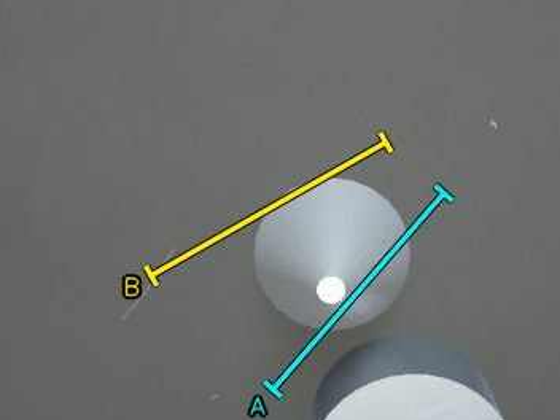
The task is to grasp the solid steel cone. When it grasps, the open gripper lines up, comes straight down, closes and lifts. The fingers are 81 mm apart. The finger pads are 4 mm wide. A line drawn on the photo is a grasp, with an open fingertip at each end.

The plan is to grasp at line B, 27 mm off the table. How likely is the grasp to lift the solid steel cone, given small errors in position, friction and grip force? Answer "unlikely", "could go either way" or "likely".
unlikely
